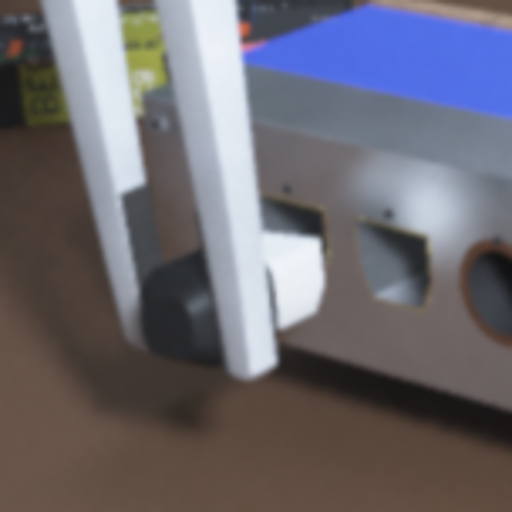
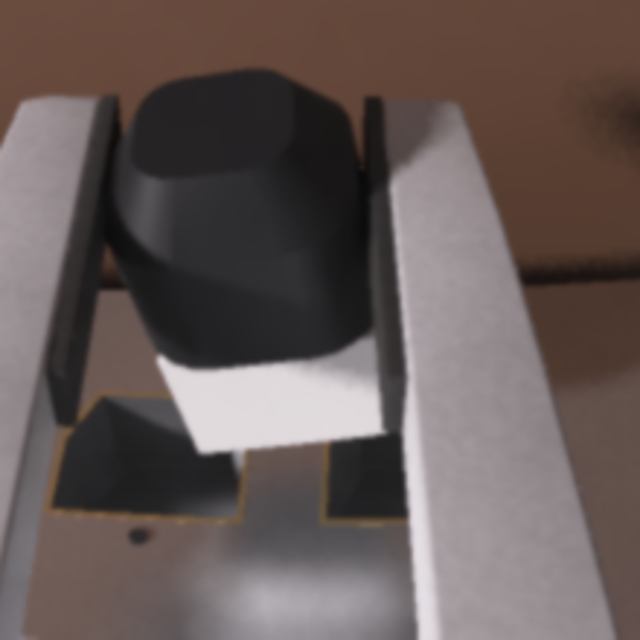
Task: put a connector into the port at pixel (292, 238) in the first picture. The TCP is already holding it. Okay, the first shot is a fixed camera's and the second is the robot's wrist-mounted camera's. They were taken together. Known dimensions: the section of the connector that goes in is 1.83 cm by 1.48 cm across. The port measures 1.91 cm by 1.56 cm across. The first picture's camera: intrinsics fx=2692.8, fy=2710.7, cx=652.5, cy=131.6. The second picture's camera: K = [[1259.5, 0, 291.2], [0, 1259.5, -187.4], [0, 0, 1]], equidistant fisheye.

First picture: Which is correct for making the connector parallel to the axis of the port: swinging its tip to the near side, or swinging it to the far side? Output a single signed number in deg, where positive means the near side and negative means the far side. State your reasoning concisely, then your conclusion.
If it were straight, the connector would be seen about 51° from end-on
It's seen about 43° from end-on
Its back end leans 51 - 43 = 8° to the near side, so its tip points to the far side
So: +8
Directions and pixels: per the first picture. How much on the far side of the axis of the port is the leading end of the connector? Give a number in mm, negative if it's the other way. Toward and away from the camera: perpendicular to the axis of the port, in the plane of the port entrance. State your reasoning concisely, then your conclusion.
The first picture: tip at [286, 271], port at [292, 238]
The second picture: tip at [297, 381], port at [422, 456]
Let g be the gap along the axis, d the offset away from the first picture's camera, and s the offset downward in the first picture
s ≈ 5.3 mm
In the first picture it looks 3.6 mm out along the axis: 0.77 g + 0.63 d = 3.6
In the second picture it looks -11.8 mm across the axis (right is positive): 0.88 d - 0.48 s = -11.8
Solving: g = 13.3 mm, d = -10.5 mm
So: -10.5
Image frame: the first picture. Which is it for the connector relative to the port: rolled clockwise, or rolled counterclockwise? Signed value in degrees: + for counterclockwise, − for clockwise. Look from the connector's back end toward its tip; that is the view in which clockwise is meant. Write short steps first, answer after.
Across its tip, its midline runs from [282, 234] to [290, 307]
Matched to the port, that would run from [284, 234] to [288, 307]
So it's rolled about 3° counterclockwise
So: +3
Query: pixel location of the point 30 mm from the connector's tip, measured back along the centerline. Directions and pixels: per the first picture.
[184, 318]
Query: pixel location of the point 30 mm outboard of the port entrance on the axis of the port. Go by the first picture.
[181, 288]
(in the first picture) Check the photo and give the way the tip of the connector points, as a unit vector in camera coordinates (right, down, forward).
[0.52, -0.25, 0.82]
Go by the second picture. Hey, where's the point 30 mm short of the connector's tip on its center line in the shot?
[226, 166]
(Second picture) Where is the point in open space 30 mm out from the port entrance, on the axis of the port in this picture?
[422, 260]
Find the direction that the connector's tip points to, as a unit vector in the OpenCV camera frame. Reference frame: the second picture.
[0.19, 0.86, 0.47]
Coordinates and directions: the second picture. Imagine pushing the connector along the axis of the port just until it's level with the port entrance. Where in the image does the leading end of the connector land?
[306, 459]
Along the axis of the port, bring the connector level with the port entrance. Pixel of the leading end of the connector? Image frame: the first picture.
[335, 248]
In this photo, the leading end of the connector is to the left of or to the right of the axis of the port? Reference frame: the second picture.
Left
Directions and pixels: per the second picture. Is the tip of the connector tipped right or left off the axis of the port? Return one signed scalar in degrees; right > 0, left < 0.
+7
